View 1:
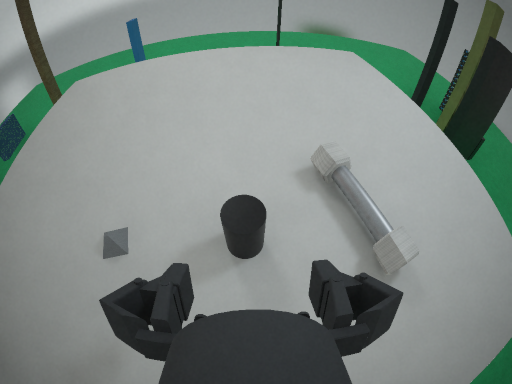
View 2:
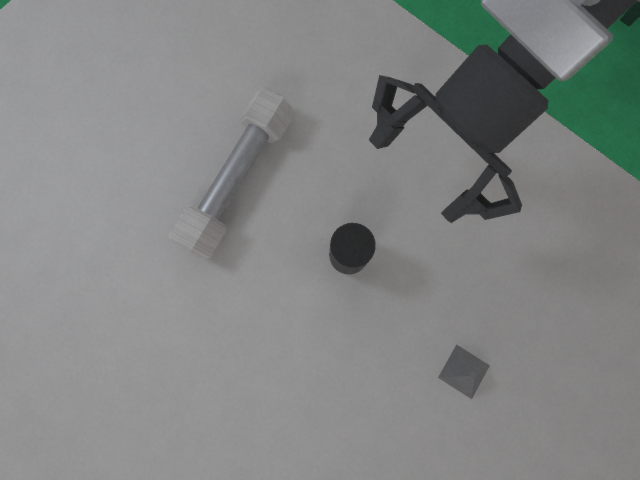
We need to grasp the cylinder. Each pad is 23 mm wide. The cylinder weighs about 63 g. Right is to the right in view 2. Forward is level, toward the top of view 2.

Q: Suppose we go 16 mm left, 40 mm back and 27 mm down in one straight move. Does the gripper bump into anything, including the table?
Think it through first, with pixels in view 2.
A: Path of the gripper's tip: (413, 178) to (389, 233)
Height above the table: 89 mm to 63 mm
Nothing is in the way.
Answer: No
